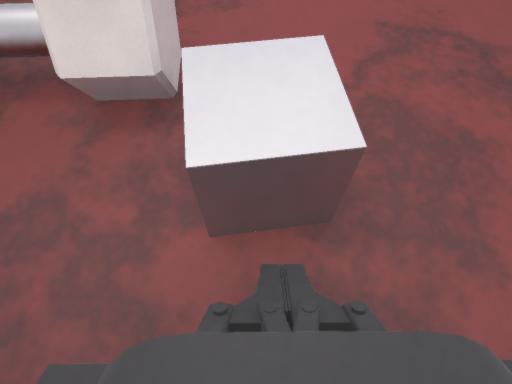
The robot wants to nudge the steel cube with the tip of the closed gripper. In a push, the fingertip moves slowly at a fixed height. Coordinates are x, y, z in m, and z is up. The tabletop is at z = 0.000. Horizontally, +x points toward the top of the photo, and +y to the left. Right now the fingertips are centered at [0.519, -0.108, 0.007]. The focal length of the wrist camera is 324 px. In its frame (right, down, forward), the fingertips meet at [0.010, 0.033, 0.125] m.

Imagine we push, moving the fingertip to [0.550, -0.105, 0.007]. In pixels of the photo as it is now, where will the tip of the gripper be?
[272, 206]

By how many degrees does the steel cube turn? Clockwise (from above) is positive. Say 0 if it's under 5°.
0
